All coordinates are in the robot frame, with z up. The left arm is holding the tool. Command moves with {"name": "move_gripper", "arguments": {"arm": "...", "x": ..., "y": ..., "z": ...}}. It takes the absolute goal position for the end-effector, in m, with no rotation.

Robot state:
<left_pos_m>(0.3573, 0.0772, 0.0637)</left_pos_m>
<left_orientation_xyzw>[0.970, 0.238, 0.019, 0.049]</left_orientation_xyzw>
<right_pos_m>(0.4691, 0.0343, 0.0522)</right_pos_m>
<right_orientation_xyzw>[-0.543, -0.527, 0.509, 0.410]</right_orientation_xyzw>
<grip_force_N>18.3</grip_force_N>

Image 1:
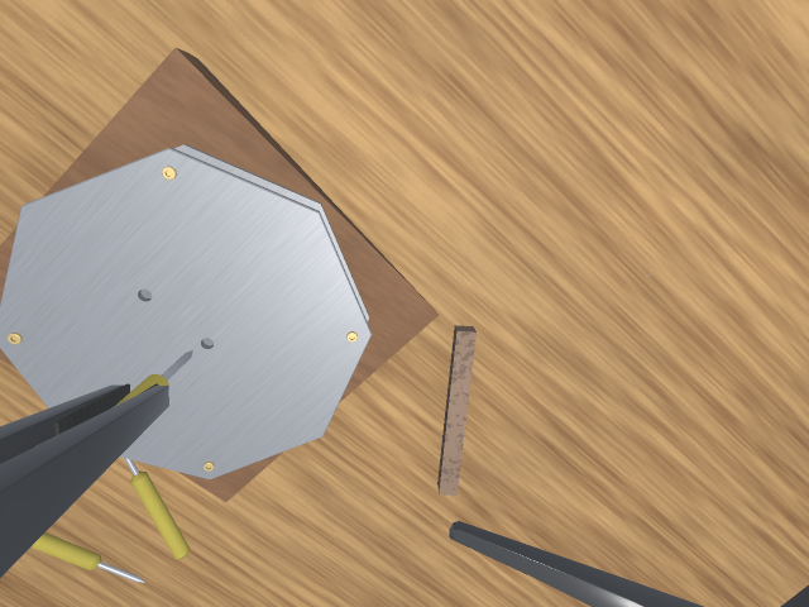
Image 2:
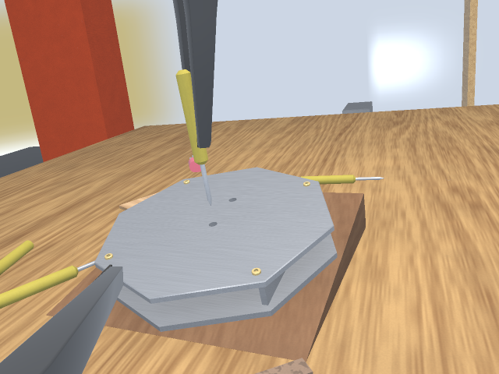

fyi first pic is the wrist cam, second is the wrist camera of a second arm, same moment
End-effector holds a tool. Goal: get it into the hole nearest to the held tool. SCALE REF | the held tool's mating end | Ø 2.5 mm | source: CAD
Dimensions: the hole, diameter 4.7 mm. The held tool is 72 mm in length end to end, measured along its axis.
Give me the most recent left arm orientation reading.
[0.970, 0.238, 0.019, 0.049]
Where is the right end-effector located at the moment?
(0.4691, 0.0343, 0.0522)
